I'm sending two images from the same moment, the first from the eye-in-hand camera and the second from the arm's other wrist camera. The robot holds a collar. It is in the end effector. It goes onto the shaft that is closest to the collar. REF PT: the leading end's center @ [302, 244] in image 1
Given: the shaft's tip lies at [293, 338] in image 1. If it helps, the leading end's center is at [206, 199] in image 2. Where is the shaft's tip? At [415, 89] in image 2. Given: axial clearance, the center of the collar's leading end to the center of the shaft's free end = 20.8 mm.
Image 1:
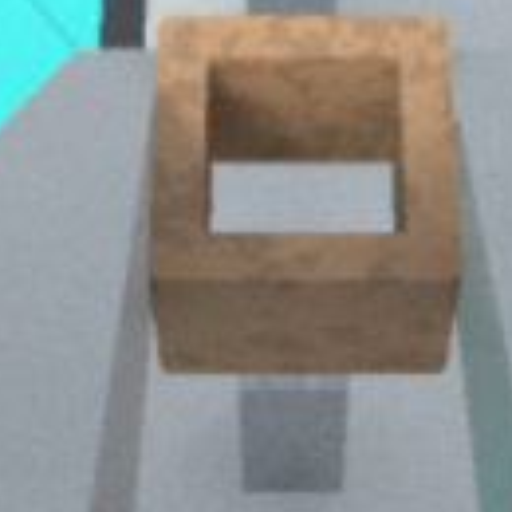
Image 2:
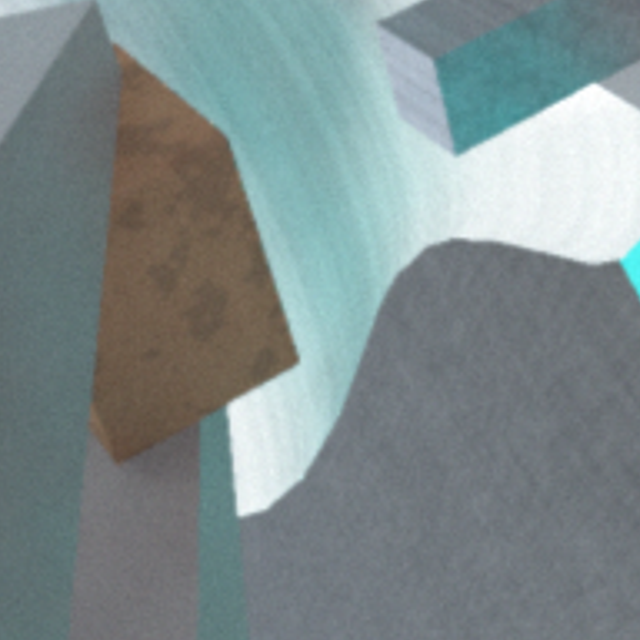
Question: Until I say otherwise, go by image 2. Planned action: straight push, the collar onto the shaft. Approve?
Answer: Yes. It's lined up and straight, so slide it straight on.
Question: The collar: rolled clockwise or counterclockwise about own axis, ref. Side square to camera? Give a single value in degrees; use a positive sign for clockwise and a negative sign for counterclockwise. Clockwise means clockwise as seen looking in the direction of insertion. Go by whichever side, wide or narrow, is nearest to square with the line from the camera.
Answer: 32
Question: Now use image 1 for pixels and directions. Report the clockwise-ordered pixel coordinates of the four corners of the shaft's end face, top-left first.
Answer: [239, 288], [346, 288], [348, 389], [238, 389]
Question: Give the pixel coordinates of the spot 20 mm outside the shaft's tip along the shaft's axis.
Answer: [294, 230]
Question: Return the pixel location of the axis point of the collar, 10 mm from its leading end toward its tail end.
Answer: [303, 183]
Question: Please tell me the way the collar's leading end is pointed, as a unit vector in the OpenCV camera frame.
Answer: [0.00, 0.61, 0.79]
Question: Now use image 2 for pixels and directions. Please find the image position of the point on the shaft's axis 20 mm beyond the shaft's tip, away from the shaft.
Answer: [208, 194]
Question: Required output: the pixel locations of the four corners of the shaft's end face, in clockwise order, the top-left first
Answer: [374, 23], [432, 60], [455, 157], [398, 117]
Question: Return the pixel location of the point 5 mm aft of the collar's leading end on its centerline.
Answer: [151, 228]
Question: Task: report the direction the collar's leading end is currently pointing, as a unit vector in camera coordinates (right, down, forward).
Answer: [0.83, -0.45, 0.33]
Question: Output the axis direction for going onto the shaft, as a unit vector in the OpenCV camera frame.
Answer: [0.83, -0.45, 0.33]
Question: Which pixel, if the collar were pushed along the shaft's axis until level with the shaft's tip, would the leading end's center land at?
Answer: [423, 90]
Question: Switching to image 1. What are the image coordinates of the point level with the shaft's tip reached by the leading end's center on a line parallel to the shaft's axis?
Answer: [300, 355]
